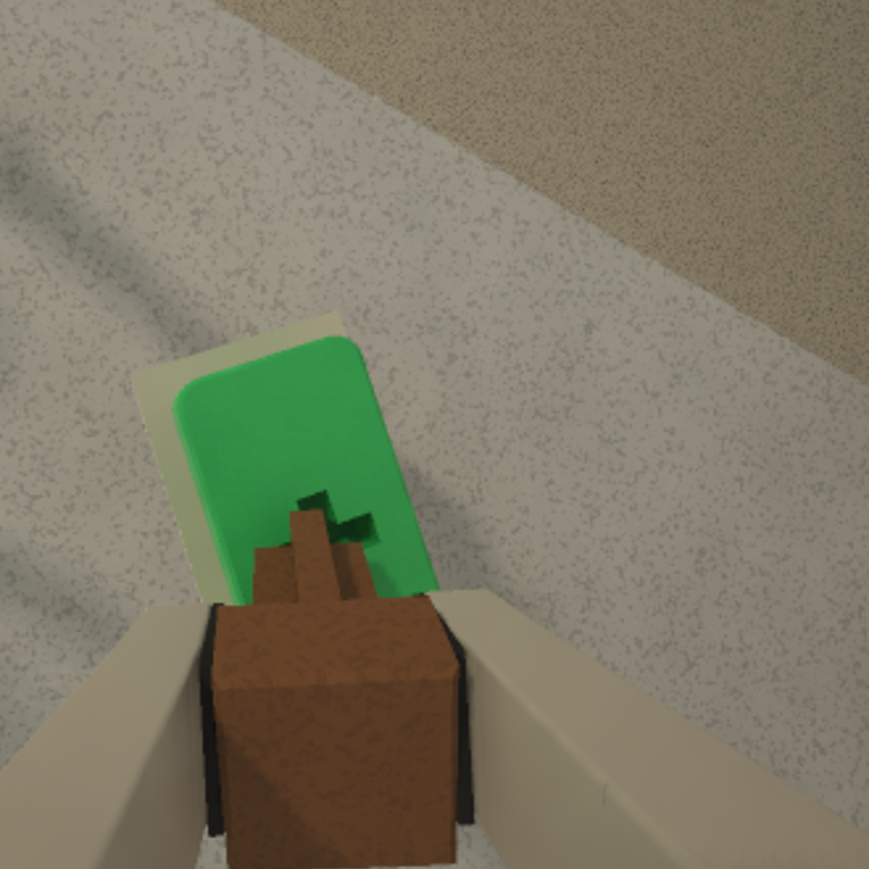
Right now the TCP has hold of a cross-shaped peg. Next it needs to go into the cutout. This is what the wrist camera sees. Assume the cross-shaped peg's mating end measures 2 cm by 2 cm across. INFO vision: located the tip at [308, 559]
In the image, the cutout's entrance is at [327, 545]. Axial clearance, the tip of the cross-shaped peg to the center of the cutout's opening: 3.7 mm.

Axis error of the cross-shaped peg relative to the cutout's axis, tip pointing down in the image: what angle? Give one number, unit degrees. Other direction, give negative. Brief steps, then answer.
Tip at [308, 559]
50 mm back along its center line: [338, 773]
If it were straight, that would be at [406, 640]
The difference has a component of 140.1 px down in the image
At about 8.84 px/mm, that's 140.1 / 8.84 = 15.8 mm
Its tail end leans asin(15.8 / 50) = 18° that way, so its tip points up in the image
=> -18
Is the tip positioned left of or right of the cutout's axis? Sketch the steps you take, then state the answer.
Tip at [308, 559], cutout at [327, 545]
Gap along the axis ≈ 3.7 mm
Pushed straight in, it lands at [303, 556]
Its miss has a component of 24.5 px left
Scale that way ≈ 5.07 px/mm
Offset = 24.5 / 5.07 = 4.8 mm
=> Left
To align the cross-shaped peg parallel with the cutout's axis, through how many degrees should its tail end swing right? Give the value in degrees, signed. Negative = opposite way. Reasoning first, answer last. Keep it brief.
Tip at [308, 559]
50 mm back along its center line: [338, 773]
If it were straight, that would be at [406, 640]
The difference has a component of 61.4 px left
At about 8.22 px/mm, that's 61.4 / 8.22 = 7.5 mm
Its tail end leans asin(7.5 / 50) = 9° that way, so its tip points right
=> 9
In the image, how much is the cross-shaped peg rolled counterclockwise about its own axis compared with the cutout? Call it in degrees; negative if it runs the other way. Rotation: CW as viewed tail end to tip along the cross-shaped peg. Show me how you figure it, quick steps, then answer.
Across its tip, its midline runs from [254, 562] to [361, 557]
Matched to the cutout, that would run from [256, 573] to [359, 545]
So it's rolled about 14° clockwise
=> -14
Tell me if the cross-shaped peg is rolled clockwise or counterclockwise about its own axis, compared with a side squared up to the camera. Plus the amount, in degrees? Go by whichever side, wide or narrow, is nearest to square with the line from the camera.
Clockwise, 5°
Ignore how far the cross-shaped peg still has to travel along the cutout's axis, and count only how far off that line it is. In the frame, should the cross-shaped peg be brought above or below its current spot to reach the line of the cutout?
Above
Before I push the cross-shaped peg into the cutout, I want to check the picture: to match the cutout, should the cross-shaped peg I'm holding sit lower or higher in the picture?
higher
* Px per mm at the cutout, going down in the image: 5.3
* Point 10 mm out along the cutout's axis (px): [342, 554]
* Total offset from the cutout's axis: 5.2 mm
